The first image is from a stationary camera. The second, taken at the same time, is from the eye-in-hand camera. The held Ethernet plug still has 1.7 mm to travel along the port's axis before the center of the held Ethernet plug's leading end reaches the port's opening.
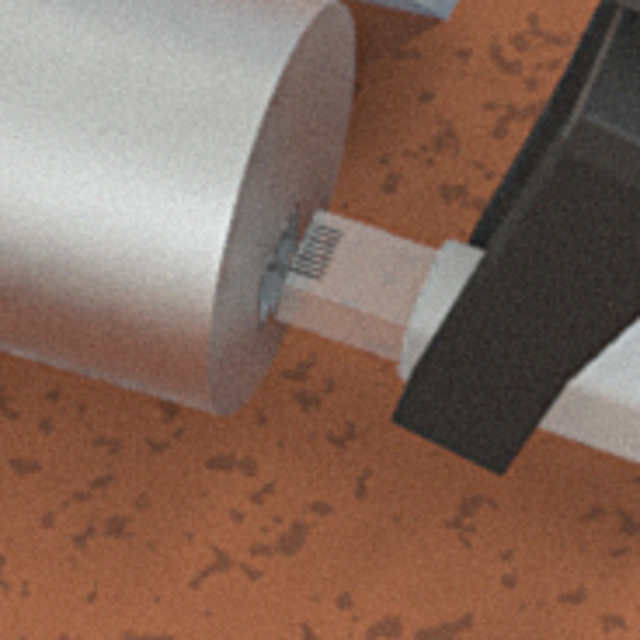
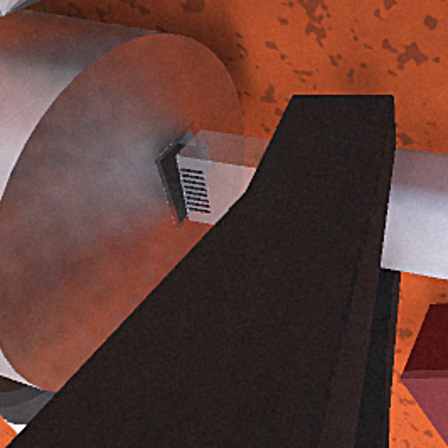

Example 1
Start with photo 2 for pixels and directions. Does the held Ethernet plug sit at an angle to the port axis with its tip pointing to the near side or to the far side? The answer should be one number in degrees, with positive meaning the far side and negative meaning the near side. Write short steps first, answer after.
Tip at (193, 174)
30 mm back along its center line: (388, 206)
If it were straight, that would be at (382, 216)
The difference has a component of 4.5 px to the far side
At about 2.3 px/mm, that's 4.5 / 2.3 = 2.0 mm
Its rear end leans asin(2.0 / 30) = 4° that way, so its tip points to the near side
So: -4
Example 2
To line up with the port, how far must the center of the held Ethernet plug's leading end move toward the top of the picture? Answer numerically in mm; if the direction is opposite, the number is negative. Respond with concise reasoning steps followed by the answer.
Tip at (193, 174), port at (185, 176)
Gap along the axis ≈ 1.7 mm
Pushed straight in, it lands at (183, 172)
Its miss has a component of 4.2 px toward the top of the picture
Scale that way ≈ 7.02 px/mm
Offset = 4.2 / 7.02 = 0.6 mm
So: -0.6
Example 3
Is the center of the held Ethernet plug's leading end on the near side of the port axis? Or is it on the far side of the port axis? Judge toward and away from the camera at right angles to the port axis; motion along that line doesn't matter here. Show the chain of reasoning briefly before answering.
Photo 2: tip at (193, 174), port at (185, 176)
Photo 1: tip at (295, 263), port at (278, 265)
Let g be the gap along the axis, d the offset away from photo 2's camera, and s the offset downward in photo 2
s ≈ -0.6 mm
In photo 2 it looks 1.1 mm out along the axis: 0.83 g + 0.56 d = 1.1
In photo 1 it looks -0.7 mm across the axis (down is positive): 0.99 d + 0.14 s = -0.7
Solving: g = 1.7 mm, d = -0.6 mm
So: Near side
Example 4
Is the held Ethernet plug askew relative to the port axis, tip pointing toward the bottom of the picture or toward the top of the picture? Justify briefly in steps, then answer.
Tip at (193, 174)
30 mm back along its center line: (388, 206)
If it were straight, that would be at (382, 216)
The difference has a component of 12.1 px toward the top of the picture
At about 7.52 px/mm, that's 12.1 / 7.52 = 1.6 mm
Its rear end leans asin(1.6 / 30) = 3° that way, so its tip points toward the bottom of the picture
So: Down
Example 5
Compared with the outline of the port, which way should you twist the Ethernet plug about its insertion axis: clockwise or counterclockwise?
Twist it counterclockwise.
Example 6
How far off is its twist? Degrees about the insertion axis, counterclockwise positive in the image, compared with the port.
-5
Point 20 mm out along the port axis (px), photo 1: (448, 313)
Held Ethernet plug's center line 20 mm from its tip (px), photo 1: (463, 322)
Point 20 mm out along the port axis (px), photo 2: (305, 204)
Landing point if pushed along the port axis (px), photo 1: (281, 259)
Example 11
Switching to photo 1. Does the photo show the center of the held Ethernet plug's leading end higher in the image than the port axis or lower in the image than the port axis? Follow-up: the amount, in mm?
0.7 mm higher
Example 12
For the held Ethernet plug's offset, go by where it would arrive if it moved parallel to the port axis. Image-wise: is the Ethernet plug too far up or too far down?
Too far up
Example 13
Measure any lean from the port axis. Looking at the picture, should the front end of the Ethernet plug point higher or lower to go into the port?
lower
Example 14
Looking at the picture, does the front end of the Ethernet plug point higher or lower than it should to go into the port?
higher
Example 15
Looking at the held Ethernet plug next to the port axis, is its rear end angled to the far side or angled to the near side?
Far side
